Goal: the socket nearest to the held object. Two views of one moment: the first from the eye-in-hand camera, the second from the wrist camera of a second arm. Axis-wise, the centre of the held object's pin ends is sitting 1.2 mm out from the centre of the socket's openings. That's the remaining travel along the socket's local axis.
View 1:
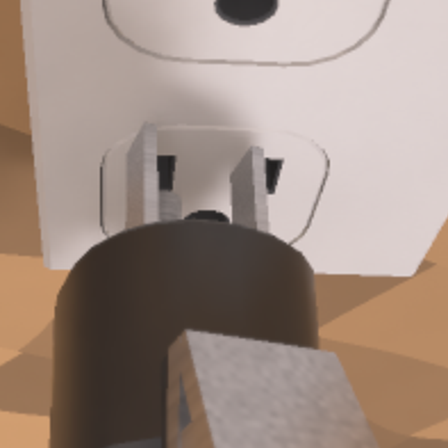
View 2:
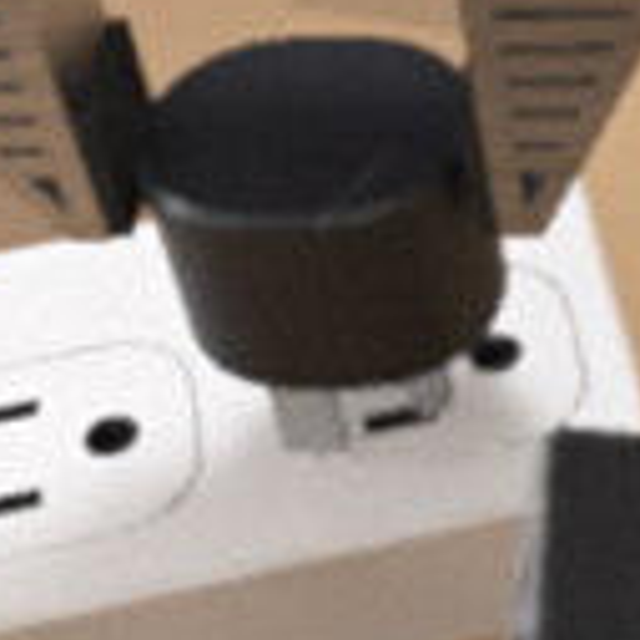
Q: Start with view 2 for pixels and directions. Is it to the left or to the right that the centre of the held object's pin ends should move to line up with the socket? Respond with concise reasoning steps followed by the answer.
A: Tip at [376, 402], socket at [440, 364]
Gap along the axis ≈ 1.2 mm
Pushed straight in, it lands at [378, 409]
Its miss has a component of 70.2 px to the left
Scale that way ≈ 9.6 px/mm
Offset = 70.2 / 9.6 = 7.3 mm
Final answer: Right

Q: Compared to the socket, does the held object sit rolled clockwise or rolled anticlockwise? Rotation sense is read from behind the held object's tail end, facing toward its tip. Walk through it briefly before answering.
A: Across its tip, its midline runs from [299, 402] to [454, 401]
Matched to the socket, that would run from [298, 419] to [454, 385]
So it's rolled about 16° clockwise
Final answer: Clockwise

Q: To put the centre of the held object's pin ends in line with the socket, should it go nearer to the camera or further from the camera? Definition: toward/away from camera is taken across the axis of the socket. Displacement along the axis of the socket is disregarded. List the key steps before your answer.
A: View 2: tip at [376, 402], socket at [440, 364]
View 1: tip at [179, 172], socket at [210, 198]
Let g be the gap along the axis, d the offset away from view 2's camera, and s the offset to the right in view 2
s ≈ -7.3 mm
In view 2 it looks -2.4 mm out along the axis: 0.7 g + 0.72 d + 0.01 s = -2.4
In view 1 it looks -3.5 mm across the axis (right is positive): 0.99 d - 0.1 s = -3.5
Solving: g = 1.1 mm, d = -4.3 mm
Final answer: Further
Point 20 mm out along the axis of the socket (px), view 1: [217, 344]
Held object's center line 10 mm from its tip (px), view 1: [180, 245]
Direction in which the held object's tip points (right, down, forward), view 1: [0.00, -0.95, 0.33]
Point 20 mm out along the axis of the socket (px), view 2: [411, 228]
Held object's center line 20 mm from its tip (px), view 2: [342, 267]
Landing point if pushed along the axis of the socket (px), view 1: [178, 164]
